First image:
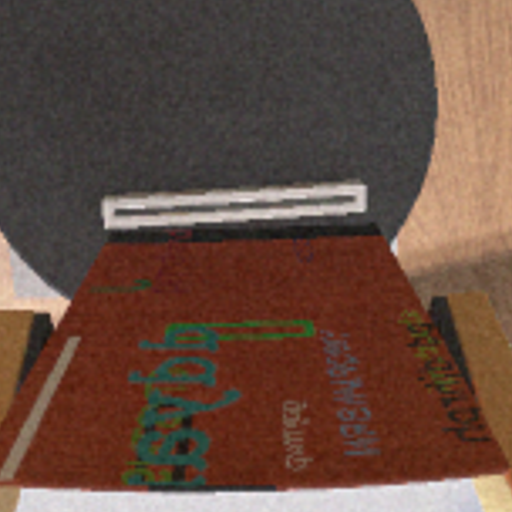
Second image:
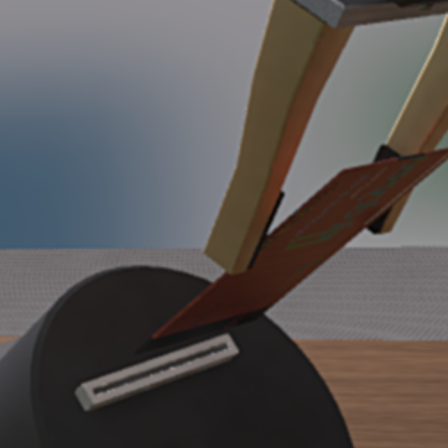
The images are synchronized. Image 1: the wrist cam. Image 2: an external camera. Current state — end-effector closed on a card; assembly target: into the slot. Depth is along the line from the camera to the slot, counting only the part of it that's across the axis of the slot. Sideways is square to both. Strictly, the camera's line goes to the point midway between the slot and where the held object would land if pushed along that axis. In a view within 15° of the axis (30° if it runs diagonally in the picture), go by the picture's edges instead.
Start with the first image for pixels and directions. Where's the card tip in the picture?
(243, 229)
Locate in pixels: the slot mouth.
(235, 206)
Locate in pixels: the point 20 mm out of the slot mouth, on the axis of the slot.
(244, 232)
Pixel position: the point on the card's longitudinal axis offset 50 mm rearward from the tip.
(241, 334)
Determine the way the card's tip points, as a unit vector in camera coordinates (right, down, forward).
[0.06, -0.21, 0.98]
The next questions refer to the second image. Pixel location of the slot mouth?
(163, 367)
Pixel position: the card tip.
(196, 336)
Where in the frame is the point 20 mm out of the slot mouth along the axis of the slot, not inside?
(201, 332)
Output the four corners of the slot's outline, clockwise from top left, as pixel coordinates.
(93, 388), (225, 342), (228, 347), (97, 394)
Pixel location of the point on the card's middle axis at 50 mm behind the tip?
(312, 236)
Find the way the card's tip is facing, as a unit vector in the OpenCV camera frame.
[-0.60, 0.51, 0.62]
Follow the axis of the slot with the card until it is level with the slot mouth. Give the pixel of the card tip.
(163, 367)
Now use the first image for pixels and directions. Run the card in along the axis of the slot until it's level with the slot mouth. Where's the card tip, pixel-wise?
(235, 207)
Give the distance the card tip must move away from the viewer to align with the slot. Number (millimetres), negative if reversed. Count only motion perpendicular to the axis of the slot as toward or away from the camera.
-0.2
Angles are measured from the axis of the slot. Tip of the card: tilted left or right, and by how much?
Right by 6°
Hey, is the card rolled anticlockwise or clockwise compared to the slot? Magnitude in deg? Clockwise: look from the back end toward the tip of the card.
0°
